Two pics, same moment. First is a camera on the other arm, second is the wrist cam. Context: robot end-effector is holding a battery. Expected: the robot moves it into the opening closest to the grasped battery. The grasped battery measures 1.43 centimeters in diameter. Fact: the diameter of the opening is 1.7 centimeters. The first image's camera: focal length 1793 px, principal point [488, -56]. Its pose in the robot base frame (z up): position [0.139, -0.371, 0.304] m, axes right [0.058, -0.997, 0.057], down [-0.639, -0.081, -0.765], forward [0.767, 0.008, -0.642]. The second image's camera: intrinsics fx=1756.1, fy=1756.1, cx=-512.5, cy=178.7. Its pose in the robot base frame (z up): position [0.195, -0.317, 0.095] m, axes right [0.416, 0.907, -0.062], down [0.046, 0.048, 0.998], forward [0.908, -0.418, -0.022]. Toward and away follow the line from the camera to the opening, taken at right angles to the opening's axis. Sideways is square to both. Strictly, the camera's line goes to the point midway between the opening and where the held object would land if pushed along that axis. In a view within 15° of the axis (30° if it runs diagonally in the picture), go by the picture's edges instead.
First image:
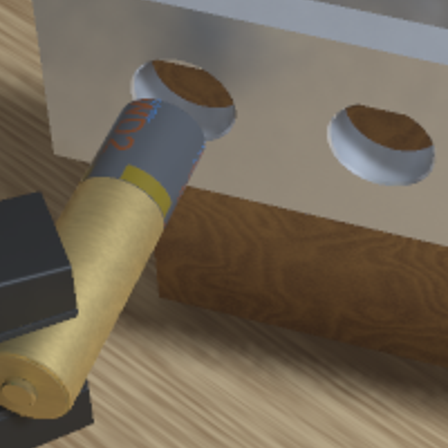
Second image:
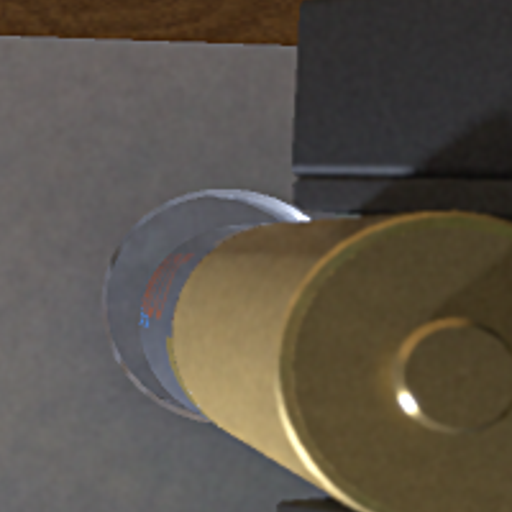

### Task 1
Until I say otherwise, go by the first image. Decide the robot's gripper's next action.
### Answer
It's lined up and straight, so slide it straight in.
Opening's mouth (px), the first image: [183, 100]
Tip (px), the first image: [163, 130]
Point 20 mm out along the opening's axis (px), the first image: [133, 190]
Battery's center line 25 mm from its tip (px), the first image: [97, 249]
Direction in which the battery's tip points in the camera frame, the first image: [0.24, -0.61, 0.75]
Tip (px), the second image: [244, 324]
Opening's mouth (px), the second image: [225, 306]
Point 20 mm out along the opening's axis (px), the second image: [277, 316]
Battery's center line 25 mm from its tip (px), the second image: [323, 343]
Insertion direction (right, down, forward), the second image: [0.24, 0.04, 0.97]
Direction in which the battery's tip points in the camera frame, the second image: [0.24, 0.04, 0.97]
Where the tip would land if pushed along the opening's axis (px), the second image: [225, 320]
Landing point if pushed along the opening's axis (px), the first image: [182, 96]
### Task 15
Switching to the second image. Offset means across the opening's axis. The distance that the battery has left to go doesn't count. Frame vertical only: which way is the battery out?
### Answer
Toward the bottom
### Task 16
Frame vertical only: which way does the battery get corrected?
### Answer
Toward the top
